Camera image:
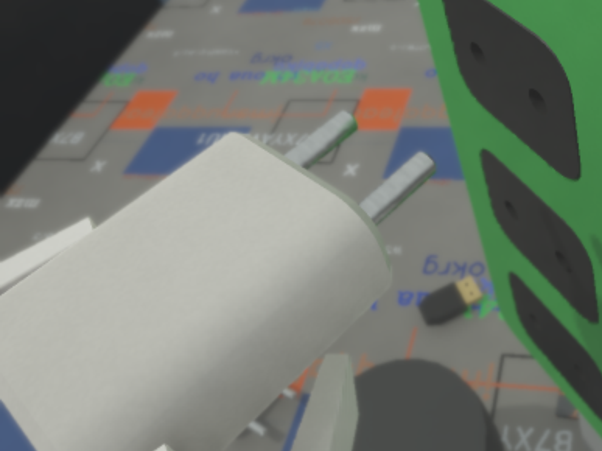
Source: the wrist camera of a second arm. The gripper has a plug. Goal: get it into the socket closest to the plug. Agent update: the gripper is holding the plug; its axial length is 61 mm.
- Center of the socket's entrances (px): (506, 77)
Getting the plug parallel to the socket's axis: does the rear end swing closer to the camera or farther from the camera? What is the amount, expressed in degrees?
Farther, 12 degrees
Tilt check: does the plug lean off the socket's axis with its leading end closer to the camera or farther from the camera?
Farther
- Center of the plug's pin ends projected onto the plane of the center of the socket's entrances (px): (511, 70)
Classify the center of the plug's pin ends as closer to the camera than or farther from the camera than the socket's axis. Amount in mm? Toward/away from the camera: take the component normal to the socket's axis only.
Closer, 3.5 mm
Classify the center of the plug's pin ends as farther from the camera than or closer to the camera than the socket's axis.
Closer
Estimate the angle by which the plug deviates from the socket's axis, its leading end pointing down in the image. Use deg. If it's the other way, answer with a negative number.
-10
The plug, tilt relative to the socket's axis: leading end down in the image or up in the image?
Up
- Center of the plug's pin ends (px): (388, 139)
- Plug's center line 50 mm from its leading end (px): (116, 364)
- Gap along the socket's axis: 25.4 mm
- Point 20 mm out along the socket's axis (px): (413, 130)
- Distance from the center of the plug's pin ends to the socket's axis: 3.6 mm
